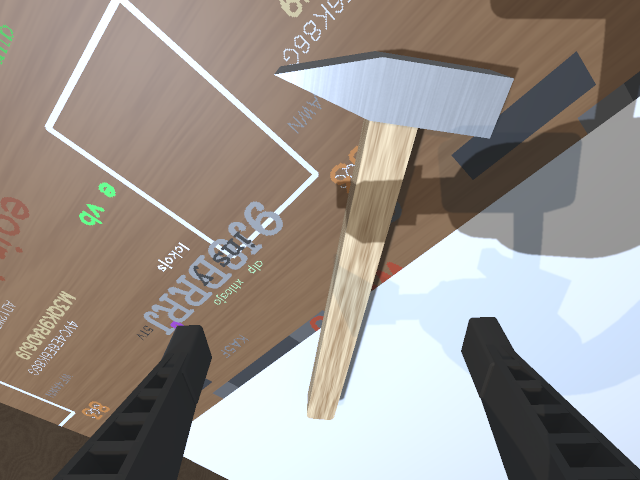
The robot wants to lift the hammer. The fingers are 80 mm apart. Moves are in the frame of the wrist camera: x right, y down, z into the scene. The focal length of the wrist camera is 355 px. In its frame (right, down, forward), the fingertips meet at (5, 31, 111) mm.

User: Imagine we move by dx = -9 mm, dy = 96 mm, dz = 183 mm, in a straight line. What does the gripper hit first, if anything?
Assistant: Nothing

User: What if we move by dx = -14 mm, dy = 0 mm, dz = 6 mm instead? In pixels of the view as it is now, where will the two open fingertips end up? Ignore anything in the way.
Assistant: (171, 336) and (413, 330)

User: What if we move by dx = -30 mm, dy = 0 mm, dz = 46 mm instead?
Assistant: (172, 312) and (352, 306)

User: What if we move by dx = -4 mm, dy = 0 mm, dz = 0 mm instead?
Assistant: (196, 341) and (452, 335)

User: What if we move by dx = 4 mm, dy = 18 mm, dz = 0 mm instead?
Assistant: (221, 398) and (477, 393)
